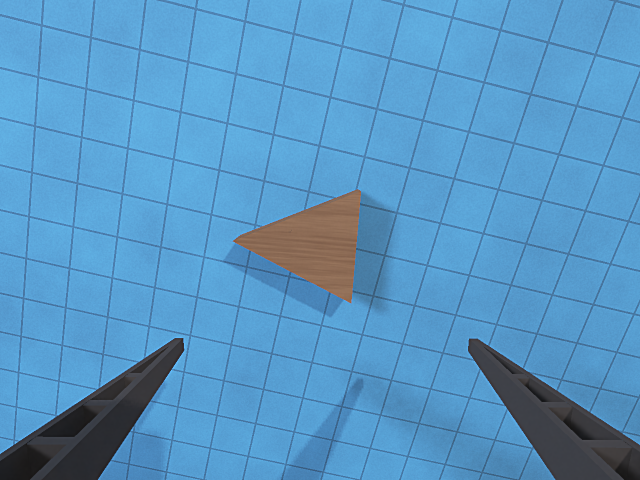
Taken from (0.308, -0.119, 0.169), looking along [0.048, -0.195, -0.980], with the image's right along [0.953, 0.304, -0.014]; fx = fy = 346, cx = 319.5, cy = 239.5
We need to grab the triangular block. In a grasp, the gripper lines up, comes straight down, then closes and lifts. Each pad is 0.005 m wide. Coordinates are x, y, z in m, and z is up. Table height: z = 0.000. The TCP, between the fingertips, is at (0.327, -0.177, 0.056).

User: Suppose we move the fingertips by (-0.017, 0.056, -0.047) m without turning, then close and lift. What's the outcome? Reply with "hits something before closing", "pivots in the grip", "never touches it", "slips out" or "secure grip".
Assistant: never touches it
